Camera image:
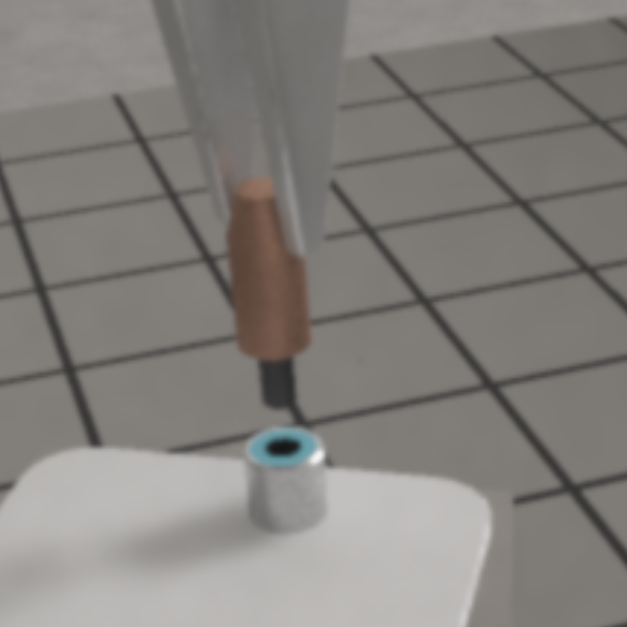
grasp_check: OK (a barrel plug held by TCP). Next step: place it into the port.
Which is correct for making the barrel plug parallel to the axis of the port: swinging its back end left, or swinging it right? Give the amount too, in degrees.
0 deg
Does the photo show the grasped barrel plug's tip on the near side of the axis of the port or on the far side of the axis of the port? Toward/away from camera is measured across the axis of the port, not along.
far side
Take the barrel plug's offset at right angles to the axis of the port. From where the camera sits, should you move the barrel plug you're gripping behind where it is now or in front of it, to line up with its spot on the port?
In front
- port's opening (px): (283, 447)
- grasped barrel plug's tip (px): (279, 403)
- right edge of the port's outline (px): (302, 445)
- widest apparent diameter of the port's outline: 38 px
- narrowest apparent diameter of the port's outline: 21 px
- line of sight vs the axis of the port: 57 deg
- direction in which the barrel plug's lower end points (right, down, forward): [0.05, 0.81, 0.58]
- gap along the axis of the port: 5.1 mm
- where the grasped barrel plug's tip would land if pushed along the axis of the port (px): (282, 431)
